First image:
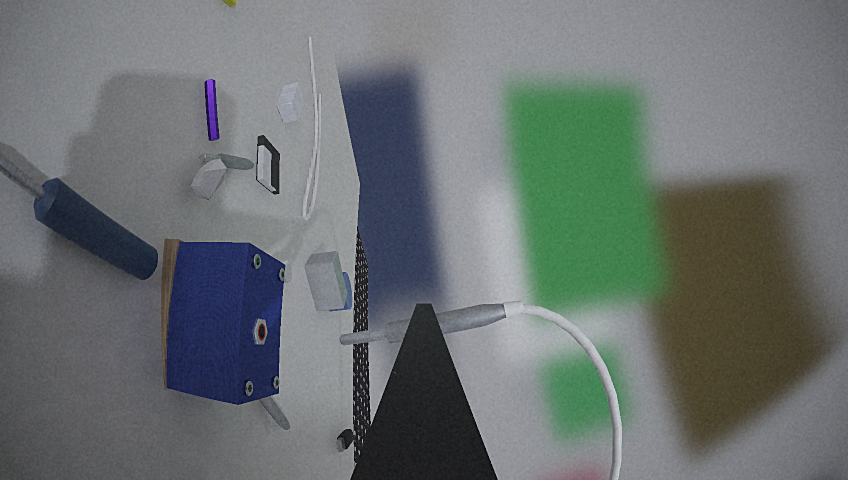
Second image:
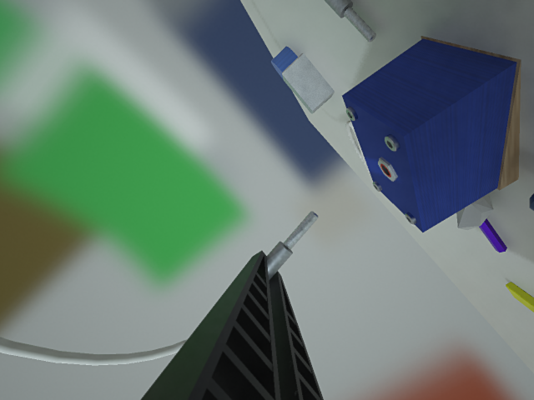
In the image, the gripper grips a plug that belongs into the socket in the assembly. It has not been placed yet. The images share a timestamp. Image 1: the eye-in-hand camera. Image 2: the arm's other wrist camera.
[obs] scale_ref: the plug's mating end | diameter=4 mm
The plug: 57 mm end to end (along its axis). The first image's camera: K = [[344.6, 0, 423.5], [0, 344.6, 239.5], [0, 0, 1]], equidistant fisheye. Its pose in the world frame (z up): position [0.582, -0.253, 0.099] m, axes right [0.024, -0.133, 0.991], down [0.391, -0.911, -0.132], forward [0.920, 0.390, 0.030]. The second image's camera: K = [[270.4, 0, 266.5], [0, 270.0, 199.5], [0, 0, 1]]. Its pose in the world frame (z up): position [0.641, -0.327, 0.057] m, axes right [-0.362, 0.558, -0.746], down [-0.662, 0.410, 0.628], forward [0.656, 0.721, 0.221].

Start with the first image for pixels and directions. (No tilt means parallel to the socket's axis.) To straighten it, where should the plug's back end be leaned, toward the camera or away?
It should be leaned away from the camera.
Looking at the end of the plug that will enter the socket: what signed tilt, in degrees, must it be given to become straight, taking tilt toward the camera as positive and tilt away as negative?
12°
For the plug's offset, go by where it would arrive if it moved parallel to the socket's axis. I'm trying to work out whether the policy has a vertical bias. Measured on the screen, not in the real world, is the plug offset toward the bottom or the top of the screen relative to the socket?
Bottom
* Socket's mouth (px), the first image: (261, 331)
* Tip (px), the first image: (341, 340)
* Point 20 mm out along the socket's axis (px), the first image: (310, 336)
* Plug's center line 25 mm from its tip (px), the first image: (409, 329)
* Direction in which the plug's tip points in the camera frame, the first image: [-0.96, 0.23, 0.16]
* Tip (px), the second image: (315, 213)
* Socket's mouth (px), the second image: (385, 170)
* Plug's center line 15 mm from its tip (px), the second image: (291, 241)
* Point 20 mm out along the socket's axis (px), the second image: (341, 199)
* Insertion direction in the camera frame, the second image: [0.82, -0.55, -0.13]
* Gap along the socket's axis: 31 mm
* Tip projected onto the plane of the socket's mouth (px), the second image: (384, 168)
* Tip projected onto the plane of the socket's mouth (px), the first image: (262, 334)
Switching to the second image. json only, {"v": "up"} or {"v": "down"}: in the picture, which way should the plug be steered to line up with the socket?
{"v": "down"}
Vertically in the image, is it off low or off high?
High
